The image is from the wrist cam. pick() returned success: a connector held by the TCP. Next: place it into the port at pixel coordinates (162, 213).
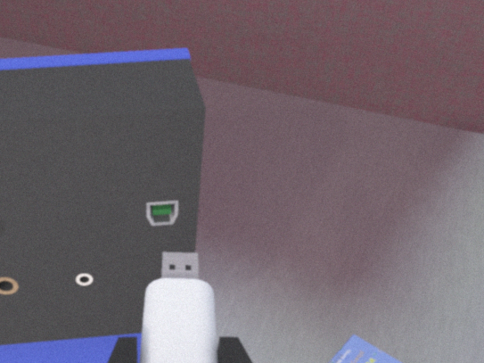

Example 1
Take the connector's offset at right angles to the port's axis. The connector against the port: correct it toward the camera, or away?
away

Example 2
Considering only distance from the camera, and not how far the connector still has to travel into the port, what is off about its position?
It is too close to the camera

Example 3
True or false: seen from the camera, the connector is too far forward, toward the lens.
True

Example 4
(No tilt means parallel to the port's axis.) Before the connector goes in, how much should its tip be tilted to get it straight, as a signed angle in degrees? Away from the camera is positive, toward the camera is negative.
-7.7°

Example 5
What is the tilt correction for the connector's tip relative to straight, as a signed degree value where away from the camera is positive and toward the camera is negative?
-7.7°

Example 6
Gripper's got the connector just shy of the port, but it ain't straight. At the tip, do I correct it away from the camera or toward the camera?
Toward

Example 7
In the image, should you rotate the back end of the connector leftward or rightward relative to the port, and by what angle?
Rightward, 7.4°

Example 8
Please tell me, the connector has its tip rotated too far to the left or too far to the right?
Too far to the right.

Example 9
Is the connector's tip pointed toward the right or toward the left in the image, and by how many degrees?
Toward the right, 7.4°
